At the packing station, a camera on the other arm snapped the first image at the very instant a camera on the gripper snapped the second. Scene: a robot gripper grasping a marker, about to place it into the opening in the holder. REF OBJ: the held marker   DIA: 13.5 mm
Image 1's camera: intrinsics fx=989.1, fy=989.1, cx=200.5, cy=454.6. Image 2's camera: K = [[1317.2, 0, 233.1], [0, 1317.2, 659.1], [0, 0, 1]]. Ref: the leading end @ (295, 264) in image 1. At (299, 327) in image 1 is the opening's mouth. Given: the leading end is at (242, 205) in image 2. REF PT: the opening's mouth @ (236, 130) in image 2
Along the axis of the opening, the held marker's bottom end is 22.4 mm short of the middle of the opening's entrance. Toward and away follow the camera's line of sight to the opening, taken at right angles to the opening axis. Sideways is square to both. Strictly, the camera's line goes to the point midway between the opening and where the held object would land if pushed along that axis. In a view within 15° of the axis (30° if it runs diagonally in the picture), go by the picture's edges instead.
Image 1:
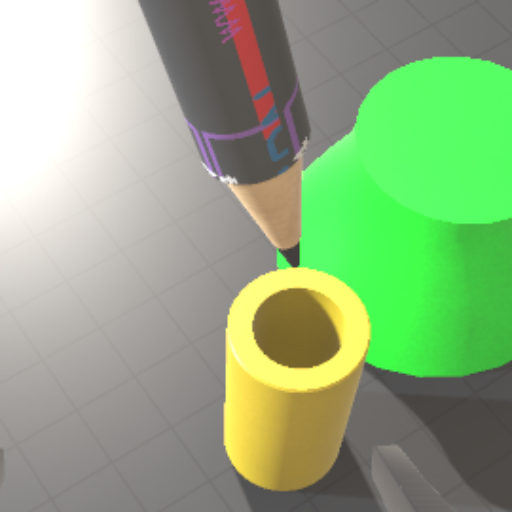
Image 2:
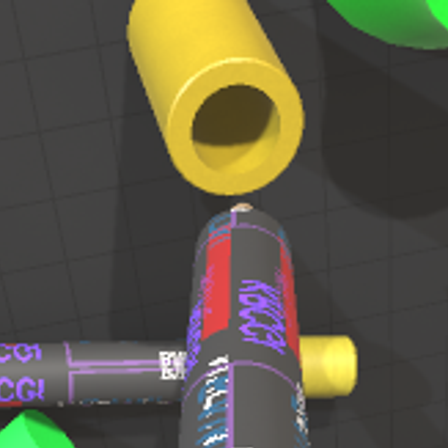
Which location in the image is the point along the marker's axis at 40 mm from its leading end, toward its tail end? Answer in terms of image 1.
(220, 34)
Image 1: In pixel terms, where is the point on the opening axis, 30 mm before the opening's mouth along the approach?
(316, 212)
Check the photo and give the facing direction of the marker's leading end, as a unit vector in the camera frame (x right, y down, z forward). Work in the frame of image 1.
[0.28, 0.45, 0.85]
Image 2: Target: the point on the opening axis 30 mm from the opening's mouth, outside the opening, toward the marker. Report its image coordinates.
(276, 217)
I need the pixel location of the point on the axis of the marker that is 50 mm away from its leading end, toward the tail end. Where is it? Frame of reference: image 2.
(243, 324)
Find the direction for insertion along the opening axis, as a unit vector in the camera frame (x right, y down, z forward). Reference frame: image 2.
[-0.20, -0.71, 0.68]
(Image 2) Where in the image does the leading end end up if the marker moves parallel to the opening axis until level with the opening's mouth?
(215, 141)
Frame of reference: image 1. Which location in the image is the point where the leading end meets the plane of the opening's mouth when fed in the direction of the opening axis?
(284, 343)
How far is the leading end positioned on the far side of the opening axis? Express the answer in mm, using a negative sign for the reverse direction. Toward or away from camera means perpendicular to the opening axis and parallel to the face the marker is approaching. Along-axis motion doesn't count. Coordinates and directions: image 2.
0.0
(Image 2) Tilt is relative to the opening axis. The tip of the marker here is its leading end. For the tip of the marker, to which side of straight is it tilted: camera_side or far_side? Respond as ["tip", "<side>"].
["tip", "far_side"]
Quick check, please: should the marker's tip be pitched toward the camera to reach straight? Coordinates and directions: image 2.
Yes
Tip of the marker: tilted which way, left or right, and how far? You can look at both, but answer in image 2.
6° to the right
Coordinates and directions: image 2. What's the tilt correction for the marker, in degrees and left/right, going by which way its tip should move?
6° left
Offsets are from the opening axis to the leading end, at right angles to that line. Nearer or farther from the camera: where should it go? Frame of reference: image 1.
farther
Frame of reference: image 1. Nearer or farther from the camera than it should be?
nearer
